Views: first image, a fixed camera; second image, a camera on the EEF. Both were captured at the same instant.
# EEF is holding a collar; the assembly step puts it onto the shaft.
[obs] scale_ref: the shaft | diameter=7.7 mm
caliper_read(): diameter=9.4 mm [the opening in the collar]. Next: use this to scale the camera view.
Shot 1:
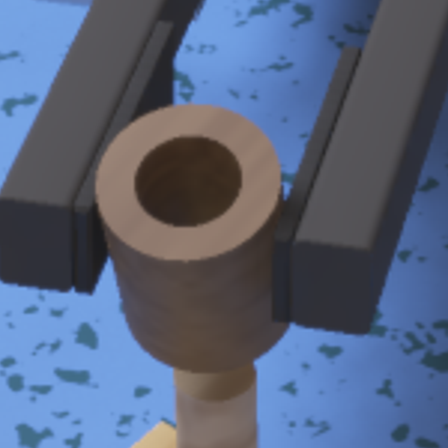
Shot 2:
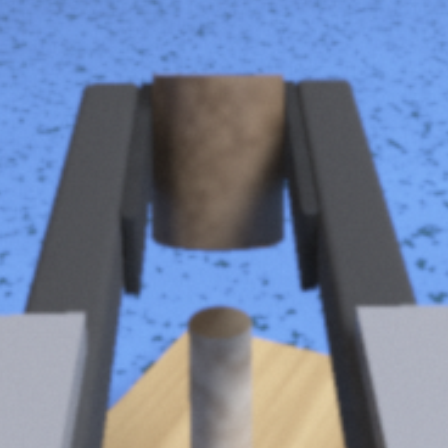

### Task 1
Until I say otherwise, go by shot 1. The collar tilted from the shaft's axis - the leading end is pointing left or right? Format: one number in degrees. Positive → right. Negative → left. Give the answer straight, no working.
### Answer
4.7
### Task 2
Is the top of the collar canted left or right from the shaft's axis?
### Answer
left
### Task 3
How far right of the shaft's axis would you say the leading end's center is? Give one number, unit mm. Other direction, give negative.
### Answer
-0.2
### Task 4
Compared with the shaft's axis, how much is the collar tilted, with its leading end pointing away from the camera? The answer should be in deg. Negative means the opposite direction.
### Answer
15.9
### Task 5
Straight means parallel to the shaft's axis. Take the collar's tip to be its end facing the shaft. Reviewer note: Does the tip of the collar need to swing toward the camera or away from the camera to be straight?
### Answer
The tip needs to swing 15.9° toward the camera.
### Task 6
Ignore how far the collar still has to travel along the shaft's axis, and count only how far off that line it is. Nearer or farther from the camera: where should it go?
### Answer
farther
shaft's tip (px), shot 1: (214, 372)
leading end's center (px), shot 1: (210, 298)
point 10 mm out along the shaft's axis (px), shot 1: (212, 294)
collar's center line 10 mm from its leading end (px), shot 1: (199, 240)
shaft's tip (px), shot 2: (219, 321)
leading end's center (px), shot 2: (218, 240)
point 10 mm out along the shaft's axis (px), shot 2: (218, 245)
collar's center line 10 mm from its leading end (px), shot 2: (218, 156)
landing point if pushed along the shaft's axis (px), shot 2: (219, 318)
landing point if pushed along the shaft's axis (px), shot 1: (213, 379)
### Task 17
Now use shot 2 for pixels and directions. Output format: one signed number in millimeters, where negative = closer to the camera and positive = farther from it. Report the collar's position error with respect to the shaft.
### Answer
0.9
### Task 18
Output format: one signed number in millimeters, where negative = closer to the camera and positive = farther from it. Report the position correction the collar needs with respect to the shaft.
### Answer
-0.9
